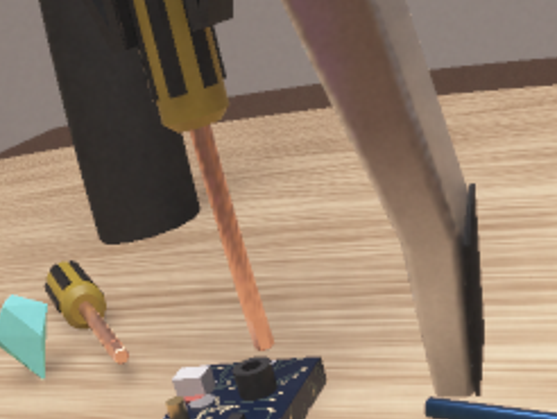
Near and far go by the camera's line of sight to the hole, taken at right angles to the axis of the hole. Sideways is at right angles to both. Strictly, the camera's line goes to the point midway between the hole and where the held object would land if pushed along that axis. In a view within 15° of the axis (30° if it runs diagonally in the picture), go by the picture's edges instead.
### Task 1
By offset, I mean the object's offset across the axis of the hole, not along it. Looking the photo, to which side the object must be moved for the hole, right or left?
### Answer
Left
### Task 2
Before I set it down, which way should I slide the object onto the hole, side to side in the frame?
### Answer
Left
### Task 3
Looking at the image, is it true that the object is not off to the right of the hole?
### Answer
No
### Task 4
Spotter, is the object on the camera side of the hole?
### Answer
No
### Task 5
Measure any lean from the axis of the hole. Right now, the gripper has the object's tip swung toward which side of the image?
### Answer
Right
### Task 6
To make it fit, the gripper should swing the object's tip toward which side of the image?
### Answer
Left
